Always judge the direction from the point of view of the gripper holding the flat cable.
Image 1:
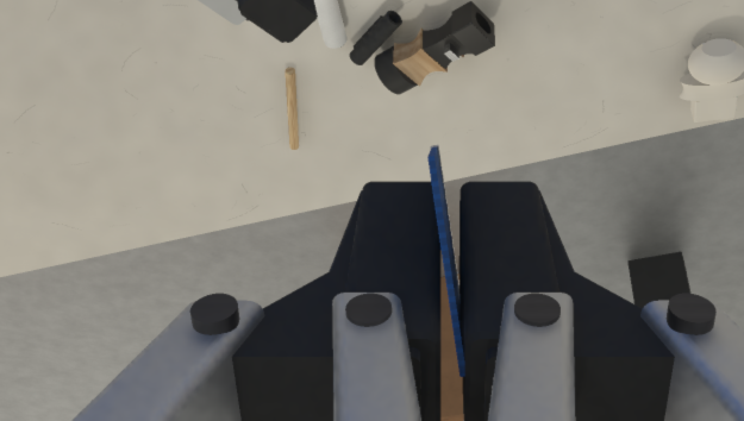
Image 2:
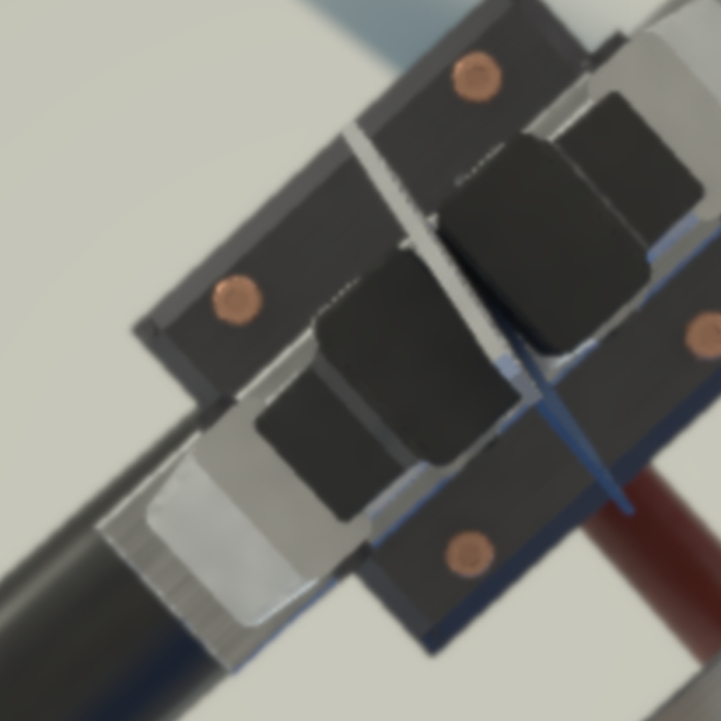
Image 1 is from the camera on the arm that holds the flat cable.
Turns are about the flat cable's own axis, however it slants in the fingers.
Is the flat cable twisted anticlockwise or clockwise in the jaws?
Anticlockwise

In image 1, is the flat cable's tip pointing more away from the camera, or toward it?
Away

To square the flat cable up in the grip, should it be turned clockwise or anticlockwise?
Clockwise
